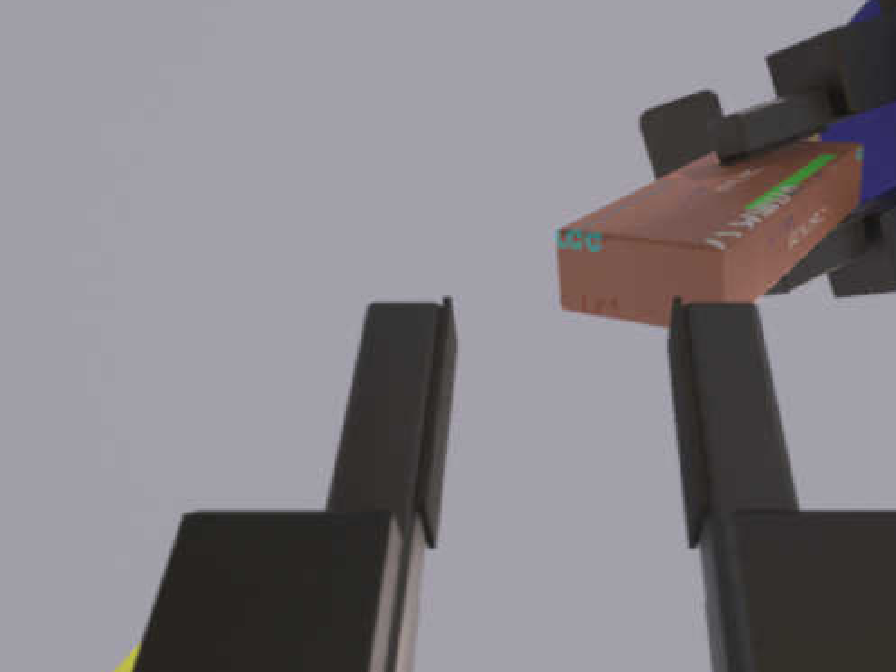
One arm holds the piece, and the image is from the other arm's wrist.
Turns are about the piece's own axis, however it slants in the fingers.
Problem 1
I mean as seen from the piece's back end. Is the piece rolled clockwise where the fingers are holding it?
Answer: no
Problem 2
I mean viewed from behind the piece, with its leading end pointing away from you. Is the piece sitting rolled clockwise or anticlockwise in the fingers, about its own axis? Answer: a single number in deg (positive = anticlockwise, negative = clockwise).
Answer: 19.6
